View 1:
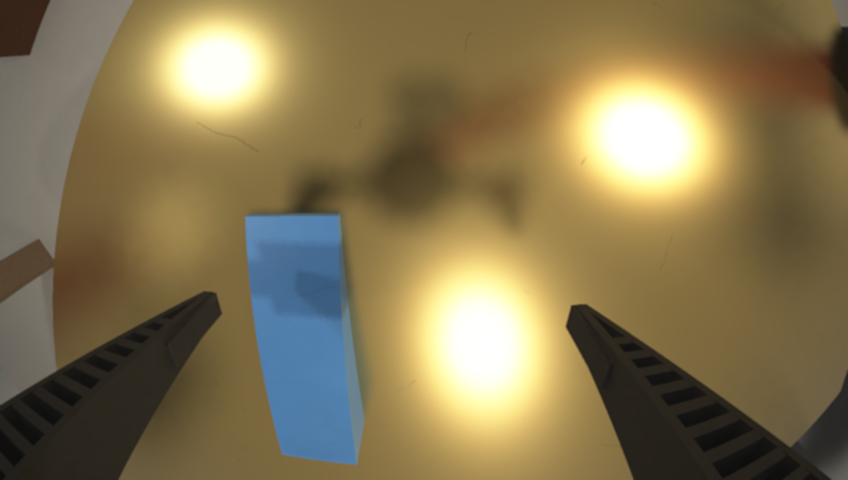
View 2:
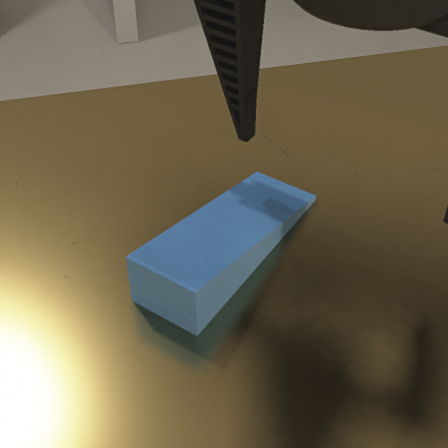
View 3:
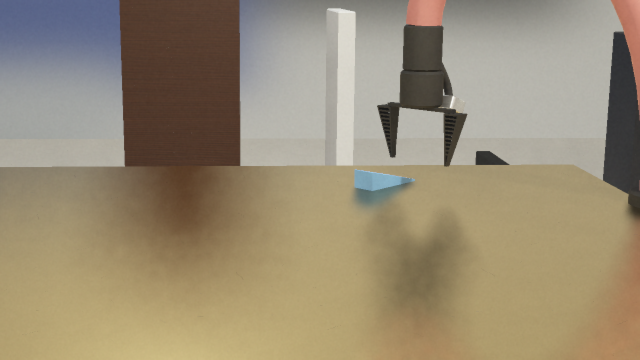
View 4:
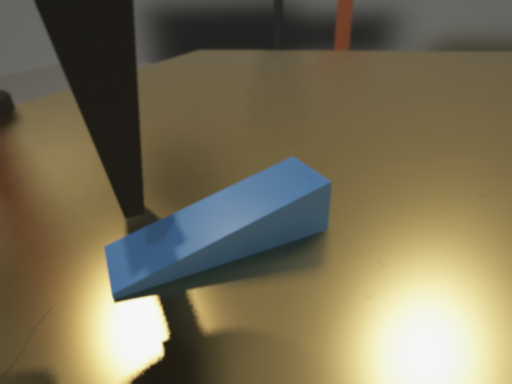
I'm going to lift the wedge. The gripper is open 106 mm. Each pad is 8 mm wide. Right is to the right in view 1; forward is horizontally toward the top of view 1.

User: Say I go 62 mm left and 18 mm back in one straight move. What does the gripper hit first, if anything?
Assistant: Nothing
